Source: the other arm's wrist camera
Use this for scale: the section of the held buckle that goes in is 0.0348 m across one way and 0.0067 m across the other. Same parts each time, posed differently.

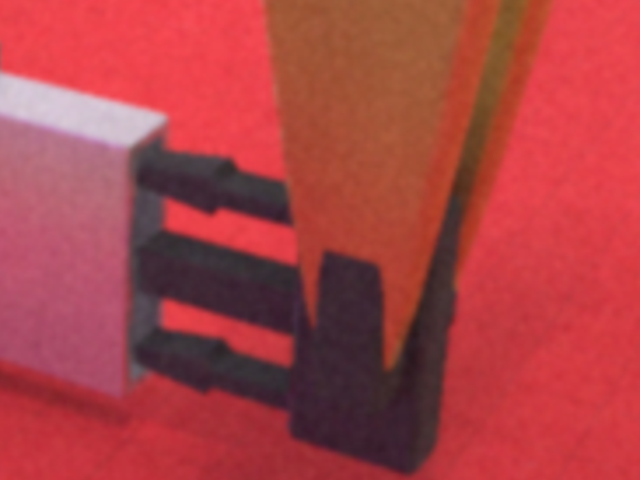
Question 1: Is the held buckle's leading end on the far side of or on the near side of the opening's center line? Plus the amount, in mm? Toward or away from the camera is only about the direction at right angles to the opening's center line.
0 mm

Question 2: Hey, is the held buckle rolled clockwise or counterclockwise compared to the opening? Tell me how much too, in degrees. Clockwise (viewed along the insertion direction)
0 deg

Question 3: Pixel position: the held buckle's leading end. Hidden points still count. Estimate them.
(148, 258)

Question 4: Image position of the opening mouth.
(147, 261)

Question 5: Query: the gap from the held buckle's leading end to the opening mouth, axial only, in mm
0 mm

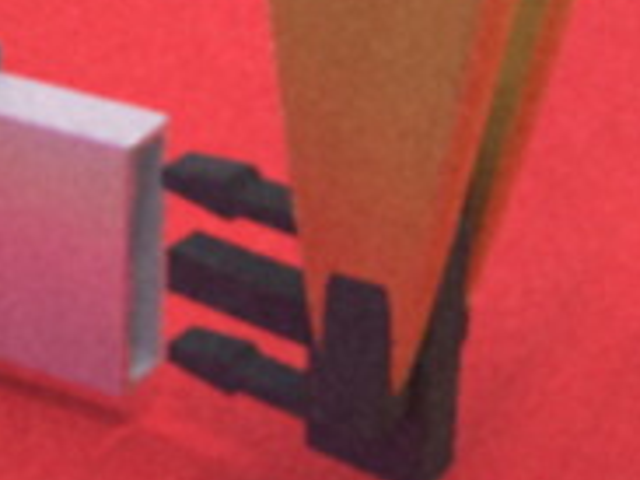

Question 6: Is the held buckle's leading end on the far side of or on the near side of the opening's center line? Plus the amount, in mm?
Far side, 2 mm

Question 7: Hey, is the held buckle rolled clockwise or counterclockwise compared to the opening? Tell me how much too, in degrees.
Counterclockwise, 3 deg

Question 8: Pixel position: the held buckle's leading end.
(178, 258)

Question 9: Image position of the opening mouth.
(147, 261)

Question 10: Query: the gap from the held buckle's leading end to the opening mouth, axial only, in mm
4 mm

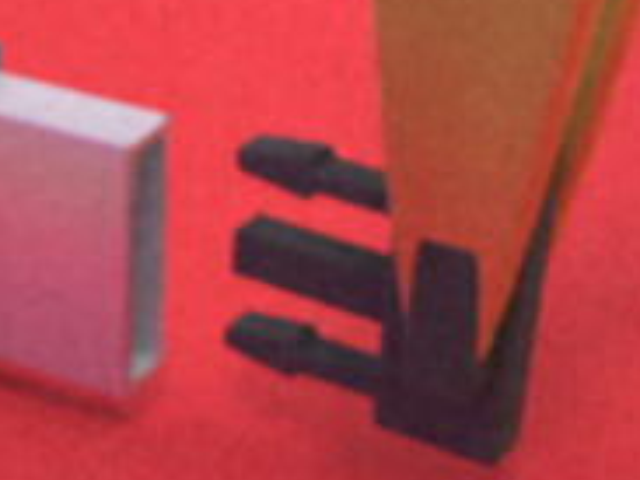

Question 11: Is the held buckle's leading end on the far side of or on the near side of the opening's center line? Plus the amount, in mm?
Far side, 9 mm

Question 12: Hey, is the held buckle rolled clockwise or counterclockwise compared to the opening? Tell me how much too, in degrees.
Clockwise, 1 deg

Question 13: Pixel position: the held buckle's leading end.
(242, 241)

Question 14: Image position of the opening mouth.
(147, 261)

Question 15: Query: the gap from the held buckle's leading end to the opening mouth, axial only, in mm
9 mm

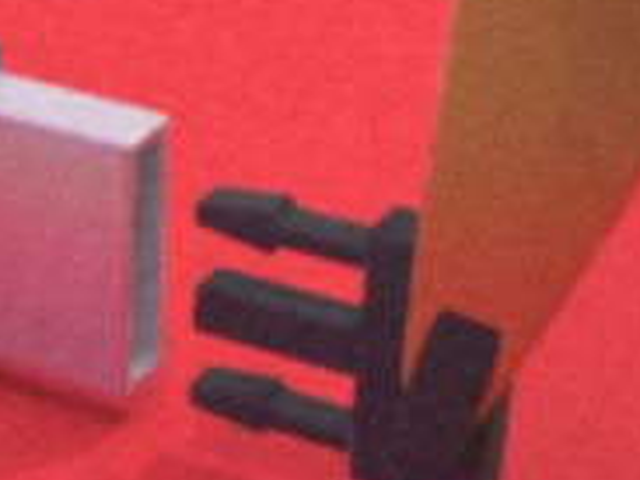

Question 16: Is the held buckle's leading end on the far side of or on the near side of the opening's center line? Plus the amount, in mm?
Near side, 1 mm

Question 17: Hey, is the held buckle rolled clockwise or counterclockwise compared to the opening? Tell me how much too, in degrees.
0 deg

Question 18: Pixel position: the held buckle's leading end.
(203, 297)

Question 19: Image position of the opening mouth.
(147, 261)

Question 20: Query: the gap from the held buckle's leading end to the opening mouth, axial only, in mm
10 mm

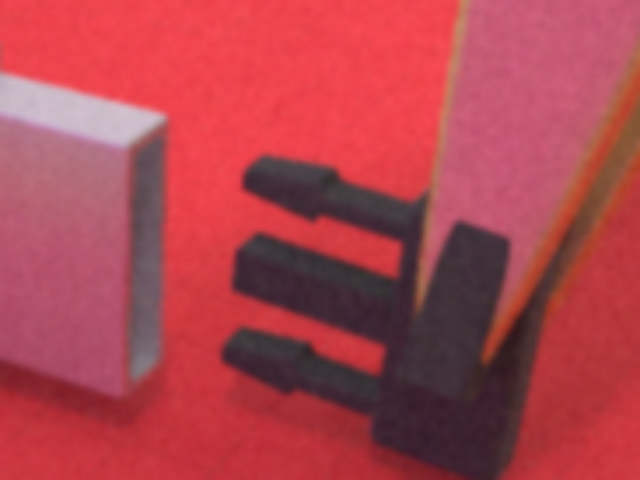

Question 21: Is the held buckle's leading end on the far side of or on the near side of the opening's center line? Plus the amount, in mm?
Far side, 10 mm

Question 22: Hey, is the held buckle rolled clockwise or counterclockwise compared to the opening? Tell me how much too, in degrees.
Clockwise, 1 deg

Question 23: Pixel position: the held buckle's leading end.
(241, 260)

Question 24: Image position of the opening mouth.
(147, 261)

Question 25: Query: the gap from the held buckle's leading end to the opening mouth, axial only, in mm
9 mm

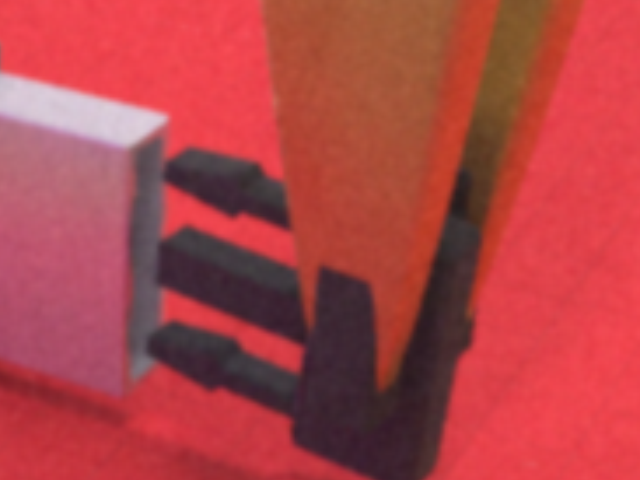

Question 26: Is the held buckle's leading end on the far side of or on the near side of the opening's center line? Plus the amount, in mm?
Far side, 1 mm

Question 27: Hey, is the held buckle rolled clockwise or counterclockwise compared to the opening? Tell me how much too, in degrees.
0 deg

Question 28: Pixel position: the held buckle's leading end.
(167, 252)

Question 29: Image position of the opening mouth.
(147, 261)

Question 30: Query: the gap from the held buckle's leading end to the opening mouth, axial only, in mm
2 mm

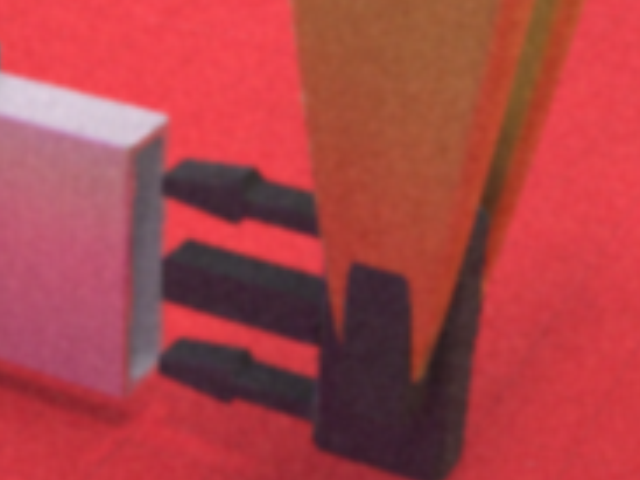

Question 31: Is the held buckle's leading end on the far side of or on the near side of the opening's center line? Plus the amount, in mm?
0 mm

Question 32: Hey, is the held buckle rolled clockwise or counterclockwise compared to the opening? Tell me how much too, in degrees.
0 deg

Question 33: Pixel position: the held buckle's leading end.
(171, 268)

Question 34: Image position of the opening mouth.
(147, 261)

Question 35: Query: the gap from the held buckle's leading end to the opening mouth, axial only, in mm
4 mm
